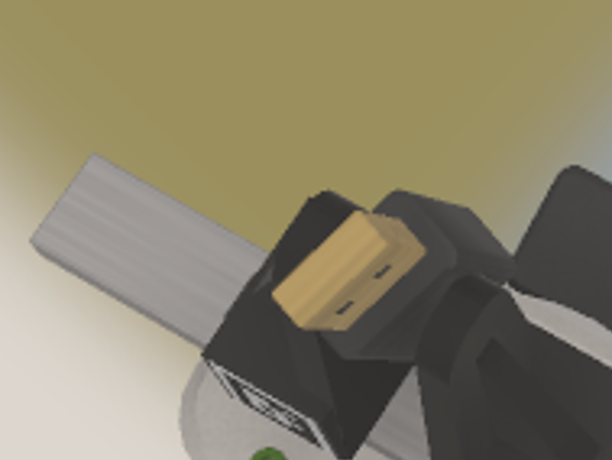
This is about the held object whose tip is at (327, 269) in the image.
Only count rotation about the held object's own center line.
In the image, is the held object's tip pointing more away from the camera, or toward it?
Toward
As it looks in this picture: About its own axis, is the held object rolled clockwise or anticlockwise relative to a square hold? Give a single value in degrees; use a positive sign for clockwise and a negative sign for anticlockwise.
20
